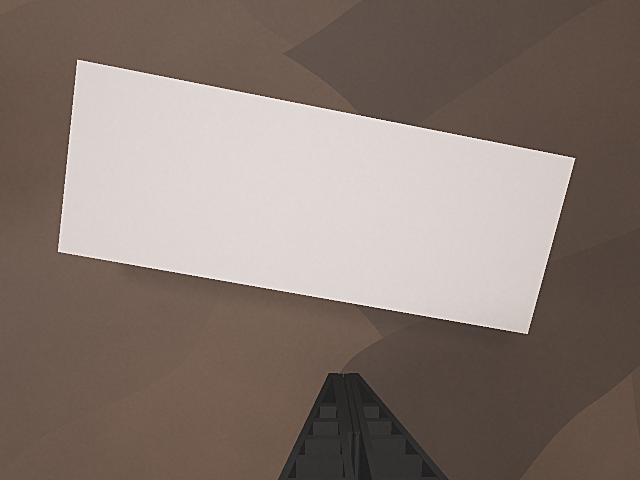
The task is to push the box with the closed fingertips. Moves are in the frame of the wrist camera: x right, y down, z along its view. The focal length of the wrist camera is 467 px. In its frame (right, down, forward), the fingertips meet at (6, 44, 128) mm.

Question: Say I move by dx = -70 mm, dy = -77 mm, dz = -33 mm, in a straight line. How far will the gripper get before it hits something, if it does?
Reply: About 37 mm
